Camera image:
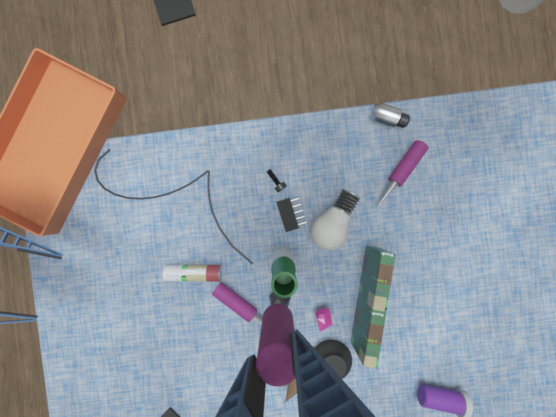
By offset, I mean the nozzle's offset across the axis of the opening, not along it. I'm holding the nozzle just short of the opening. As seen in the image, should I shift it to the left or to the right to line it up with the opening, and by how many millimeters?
To the right, 5.4 mm

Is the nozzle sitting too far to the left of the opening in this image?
Yes

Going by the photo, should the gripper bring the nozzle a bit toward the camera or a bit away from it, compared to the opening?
A bit toward the camera, 8.6 mm.

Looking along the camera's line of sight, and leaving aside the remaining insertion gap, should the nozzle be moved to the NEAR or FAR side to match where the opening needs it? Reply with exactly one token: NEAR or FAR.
NEAR

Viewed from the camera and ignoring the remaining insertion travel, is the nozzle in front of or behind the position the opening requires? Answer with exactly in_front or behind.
behind
